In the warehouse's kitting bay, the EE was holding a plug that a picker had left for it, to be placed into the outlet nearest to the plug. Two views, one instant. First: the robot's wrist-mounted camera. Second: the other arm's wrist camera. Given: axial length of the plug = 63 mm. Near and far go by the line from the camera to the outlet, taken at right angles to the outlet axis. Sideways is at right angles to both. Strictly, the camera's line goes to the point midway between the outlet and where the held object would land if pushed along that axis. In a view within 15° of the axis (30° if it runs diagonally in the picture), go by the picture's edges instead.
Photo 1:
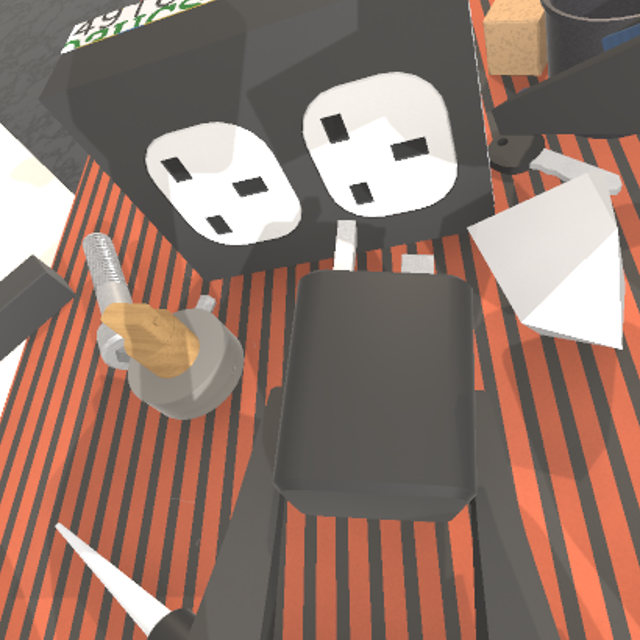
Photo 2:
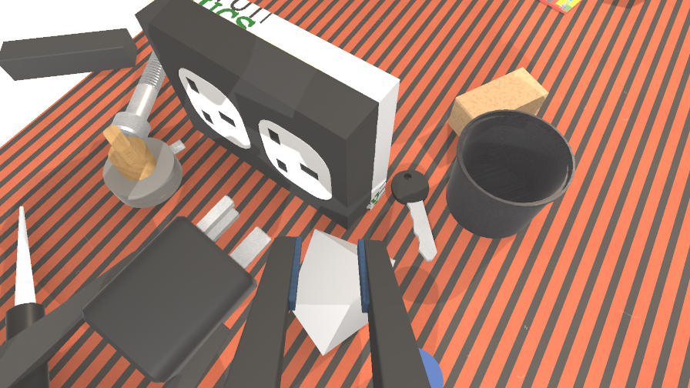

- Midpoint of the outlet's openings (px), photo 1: (382, 155)
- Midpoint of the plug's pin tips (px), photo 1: (388, 256)
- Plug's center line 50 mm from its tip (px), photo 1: (377, 449)
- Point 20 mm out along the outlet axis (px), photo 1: (381, 209)
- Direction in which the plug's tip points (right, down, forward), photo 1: [0.05, -0.92, 0.38]
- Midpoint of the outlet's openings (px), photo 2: (295, 162)
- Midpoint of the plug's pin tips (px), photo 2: (251, 221)
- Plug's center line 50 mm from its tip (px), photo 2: (158, 318)
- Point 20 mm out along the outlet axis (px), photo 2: (264, 196)
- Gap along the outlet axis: 30 mm
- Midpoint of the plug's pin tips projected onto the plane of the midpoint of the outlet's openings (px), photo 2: (297, 171)
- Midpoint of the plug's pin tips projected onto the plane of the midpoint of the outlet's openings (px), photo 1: (389, 175)
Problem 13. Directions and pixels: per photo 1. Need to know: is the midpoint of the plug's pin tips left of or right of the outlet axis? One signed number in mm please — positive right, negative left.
2
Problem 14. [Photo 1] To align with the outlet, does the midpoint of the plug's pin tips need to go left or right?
Left
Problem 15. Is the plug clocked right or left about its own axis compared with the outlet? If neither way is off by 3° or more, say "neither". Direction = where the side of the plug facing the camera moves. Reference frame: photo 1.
Right
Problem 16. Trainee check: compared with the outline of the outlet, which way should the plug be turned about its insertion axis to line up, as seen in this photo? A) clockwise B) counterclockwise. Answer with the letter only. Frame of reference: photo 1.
B
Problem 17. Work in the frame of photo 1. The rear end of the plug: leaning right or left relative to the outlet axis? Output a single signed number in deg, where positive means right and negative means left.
-2
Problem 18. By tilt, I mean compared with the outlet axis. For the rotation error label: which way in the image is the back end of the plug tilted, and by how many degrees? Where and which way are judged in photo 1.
Left, 2°
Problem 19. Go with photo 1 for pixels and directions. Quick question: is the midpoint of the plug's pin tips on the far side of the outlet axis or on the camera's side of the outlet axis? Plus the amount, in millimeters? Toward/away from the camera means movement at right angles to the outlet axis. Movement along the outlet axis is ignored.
Far side, 6 mm
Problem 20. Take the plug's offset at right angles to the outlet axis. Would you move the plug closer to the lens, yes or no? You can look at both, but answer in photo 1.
Yes
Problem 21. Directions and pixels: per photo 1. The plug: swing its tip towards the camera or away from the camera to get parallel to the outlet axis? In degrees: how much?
Away, 6°
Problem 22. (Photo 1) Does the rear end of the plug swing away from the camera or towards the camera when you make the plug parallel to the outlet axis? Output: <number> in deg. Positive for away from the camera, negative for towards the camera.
-6
